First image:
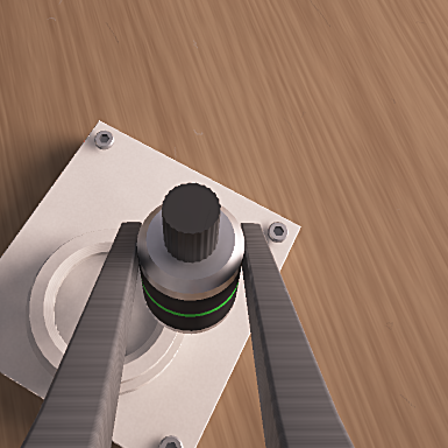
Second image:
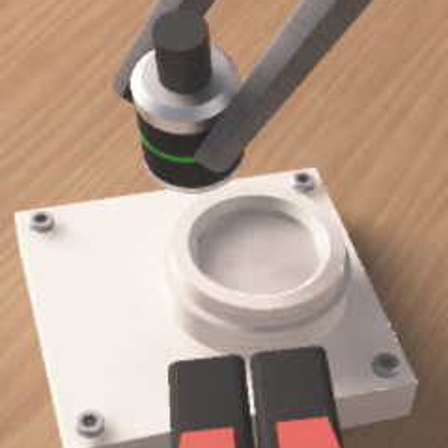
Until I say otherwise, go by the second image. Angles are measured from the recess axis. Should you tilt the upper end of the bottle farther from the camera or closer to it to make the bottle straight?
farther
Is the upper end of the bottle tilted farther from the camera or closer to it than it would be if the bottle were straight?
closer
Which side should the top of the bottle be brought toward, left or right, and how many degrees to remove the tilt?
Right, 5°
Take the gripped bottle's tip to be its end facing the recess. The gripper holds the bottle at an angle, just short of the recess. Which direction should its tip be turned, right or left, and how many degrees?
Left, 5 degrees
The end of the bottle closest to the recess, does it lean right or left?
It leans right.
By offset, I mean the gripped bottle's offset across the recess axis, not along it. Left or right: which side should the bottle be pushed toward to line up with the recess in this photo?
right
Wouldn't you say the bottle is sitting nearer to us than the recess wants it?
No
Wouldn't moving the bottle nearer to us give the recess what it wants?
Yes
